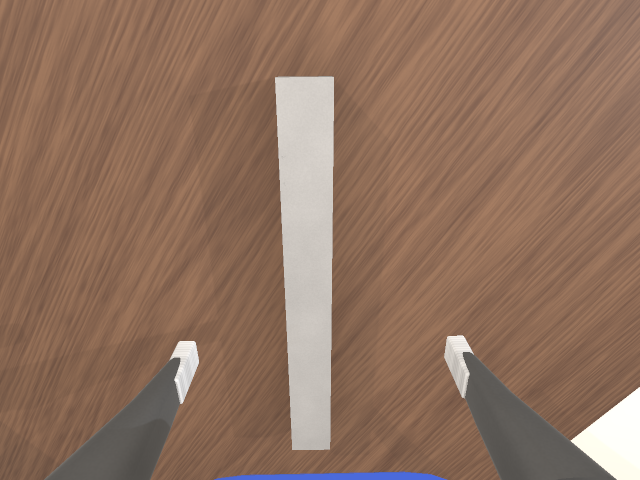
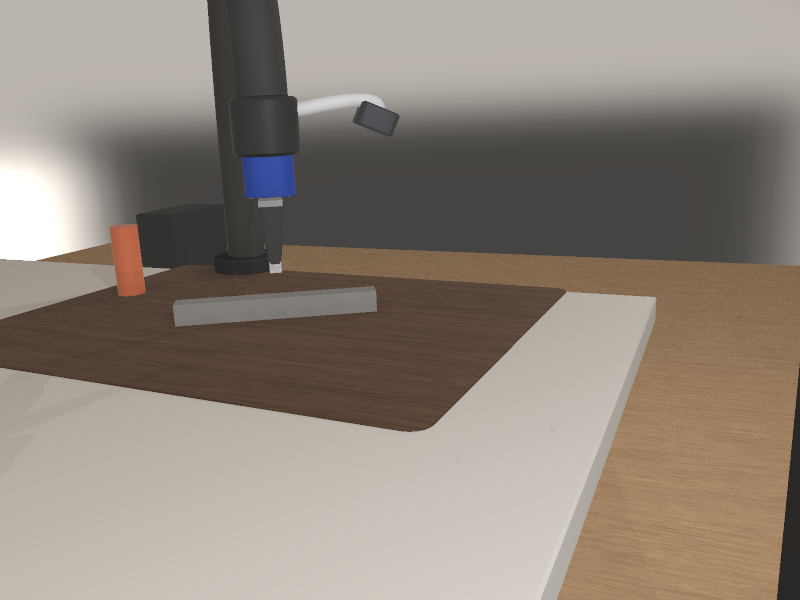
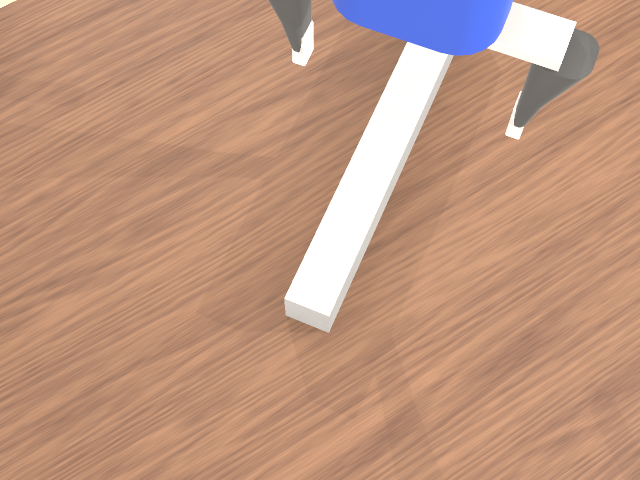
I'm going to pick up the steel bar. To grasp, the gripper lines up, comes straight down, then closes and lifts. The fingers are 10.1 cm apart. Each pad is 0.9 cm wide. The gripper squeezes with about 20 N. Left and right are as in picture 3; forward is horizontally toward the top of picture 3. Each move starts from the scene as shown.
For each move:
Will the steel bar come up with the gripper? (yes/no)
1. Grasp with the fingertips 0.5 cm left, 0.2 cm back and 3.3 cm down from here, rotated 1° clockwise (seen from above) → no
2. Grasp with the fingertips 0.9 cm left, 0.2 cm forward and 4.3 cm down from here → yes
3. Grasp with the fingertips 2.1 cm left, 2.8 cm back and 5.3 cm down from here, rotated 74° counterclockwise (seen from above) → no
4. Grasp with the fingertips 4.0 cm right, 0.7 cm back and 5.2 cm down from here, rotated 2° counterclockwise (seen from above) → no
